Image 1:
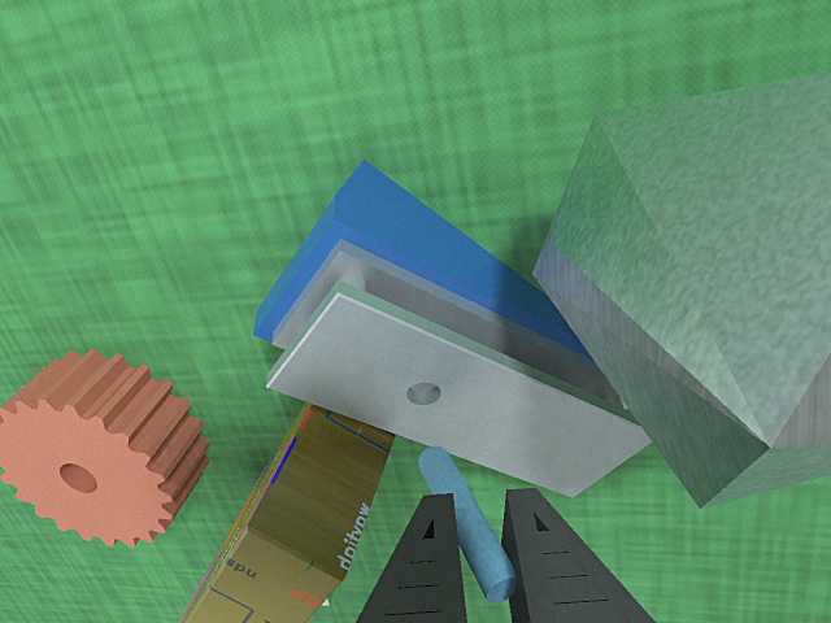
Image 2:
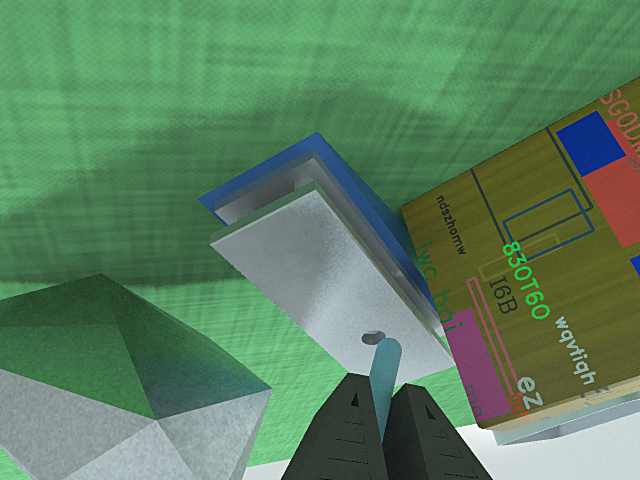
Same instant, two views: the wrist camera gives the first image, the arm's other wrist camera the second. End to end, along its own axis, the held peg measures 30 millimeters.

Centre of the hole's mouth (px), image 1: (423, 394)
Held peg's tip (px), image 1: (429, 451)
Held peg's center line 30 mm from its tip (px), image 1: (503, 589)
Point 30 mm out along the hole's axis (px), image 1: (435, 543)
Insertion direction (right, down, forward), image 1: [-0.05, -0.68, 0.73]
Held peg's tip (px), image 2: (391, 341)
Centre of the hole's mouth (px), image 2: (373, 337)
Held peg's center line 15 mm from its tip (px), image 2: (378, 393)
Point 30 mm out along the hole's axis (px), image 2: (390, 450)
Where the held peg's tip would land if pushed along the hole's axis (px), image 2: (387, 318)
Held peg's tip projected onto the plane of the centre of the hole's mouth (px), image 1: (426, 422)

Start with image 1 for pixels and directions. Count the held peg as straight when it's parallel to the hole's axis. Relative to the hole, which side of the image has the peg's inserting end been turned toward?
Left

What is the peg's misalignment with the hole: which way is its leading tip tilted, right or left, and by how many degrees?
Left, 19 degrees

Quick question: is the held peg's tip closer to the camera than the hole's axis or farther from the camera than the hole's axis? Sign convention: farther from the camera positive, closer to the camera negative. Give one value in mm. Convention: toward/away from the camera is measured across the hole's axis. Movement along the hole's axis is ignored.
8

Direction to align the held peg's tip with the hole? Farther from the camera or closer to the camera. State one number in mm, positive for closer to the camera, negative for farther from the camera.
8

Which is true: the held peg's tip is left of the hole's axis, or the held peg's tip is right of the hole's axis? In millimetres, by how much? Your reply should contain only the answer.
0 mm

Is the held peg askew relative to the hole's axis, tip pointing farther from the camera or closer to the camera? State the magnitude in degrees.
Farther, 5°

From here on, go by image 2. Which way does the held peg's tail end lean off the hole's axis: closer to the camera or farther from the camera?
Closer

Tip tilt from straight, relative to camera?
6° away from the camera.
